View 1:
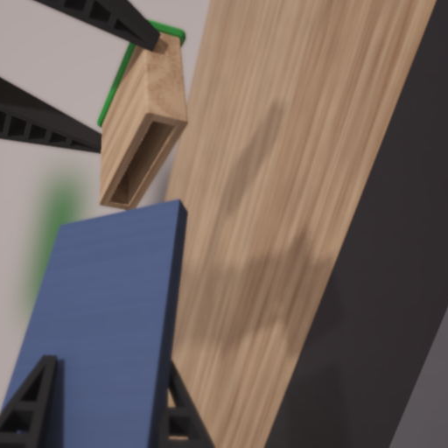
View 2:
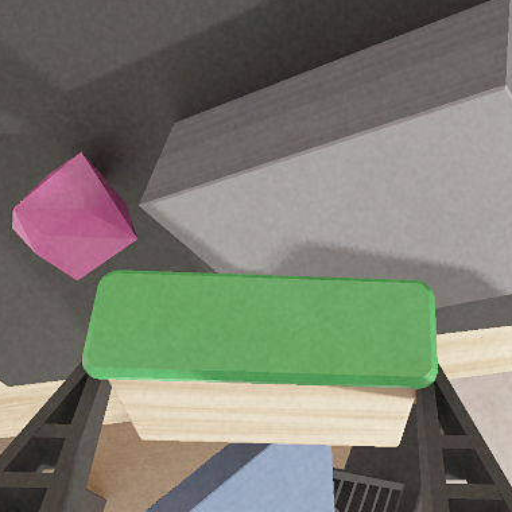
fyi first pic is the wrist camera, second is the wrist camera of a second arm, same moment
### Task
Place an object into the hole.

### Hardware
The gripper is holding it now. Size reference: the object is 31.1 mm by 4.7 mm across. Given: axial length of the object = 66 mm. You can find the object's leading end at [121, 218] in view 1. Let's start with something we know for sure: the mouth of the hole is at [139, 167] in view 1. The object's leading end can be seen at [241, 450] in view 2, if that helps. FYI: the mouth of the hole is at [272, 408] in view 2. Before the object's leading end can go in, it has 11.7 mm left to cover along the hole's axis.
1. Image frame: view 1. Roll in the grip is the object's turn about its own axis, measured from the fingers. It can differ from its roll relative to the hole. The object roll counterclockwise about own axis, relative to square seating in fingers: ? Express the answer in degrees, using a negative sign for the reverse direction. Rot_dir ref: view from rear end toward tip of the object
28
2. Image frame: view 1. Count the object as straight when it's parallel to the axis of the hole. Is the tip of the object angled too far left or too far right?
Too far right
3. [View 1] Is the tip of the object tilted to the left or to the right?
The tip is tilted to the right.
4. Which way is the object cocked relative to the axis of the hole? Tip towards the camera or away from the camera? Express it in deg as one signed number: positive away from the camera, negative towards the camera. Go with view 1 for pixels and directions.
7
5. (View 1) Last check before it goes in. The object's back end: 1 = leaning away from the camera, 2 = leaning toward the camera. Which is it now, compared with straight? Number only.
2
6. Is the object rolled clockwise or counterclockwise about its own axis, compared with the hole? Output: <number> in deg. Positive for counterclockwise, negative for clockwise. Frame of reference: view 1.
-43
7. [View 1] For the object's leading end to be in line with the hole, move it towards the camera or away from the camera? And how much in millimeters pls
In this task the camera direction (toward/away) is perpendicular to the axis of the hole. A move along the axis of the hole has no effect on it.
Towards, 3.7 mm
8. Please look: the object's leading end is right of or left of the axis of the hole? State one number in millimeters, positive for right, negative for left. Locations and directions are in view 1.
-4.2
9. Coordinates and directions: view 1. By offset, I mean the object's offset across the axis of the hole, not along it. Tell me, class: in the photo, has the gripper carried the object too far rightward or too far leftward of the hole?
It has carried it too far leftward.
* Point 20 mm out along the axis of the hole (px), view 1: [140, 241]
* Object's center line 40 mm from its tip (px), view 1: [83, 390]
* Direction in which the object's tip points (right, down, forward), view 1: [0.14, -0.74, 0.66]
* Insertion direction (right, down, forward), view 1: [-0.02, -0.82, 0.58]
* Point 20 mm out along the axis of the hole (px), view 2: [276, 447]
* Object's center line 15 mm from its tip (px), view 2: [250, 494]
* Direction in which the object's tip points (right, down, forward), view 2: [-0.01, -0.75, -0.67]
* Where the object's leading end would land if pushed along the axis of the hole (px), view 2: [236, 427]
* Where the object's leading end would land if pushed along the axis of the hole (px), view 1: [121, 177]
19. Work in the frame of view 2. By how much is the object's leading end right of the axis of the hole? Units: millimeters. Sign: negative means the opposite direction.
-5.4
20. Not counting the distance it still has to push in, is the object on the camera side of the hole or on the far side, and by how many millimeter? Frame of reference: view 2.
On the camera side, 1.5 mm.
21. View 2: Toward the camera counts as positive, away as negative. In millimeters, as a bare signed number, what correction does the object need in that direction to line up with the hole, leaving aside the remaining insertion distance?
-1.5
